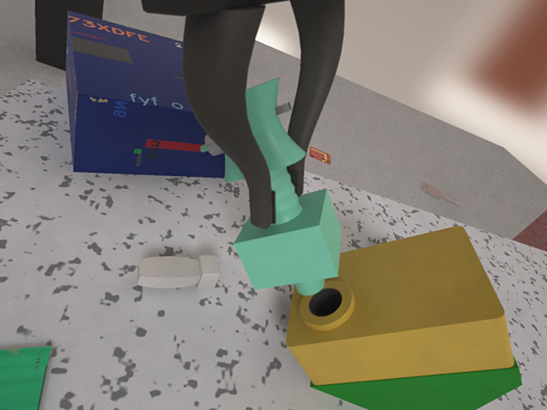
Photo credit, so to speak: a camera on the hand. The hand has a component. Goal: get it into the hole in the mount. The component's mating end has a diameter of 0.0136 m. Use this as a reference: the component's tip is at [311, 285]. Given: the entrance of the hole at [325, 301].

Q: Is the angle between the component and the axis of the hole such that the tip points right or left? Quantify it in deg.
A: left, 6°
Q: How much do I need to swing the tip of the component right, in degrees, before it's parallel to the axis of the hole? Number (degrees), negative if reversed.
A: 6
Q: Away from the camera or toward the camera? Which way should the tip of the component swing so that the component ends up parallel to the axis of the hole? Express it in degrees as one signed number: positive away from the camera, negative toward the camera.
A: 6
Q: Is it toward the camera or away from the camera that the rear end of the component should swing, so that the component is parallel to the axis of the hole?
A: toward
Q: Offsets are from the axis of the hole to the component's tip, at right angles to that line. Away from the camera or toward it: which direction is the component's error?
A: Away from the camera.
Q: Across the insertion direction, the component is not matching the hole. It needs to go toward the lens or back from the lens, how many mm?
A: Toward the lens, 4 mm.
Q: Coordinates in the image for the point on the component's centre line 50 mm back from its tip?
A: [273, 190]
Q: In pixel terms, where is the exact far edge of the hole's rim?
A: [319, 291]
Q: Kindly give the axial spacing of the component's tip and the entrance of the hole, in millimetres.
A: 9 mm
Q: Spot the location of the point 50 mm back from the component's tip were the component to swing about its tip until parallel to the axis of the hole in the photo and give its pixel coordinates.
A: [263, 200]
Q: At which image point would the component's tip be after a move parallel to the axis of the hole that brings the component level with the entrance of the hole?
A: [318, 298]
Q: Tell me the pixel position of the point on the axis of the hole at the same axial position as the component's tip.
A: [318, 288]
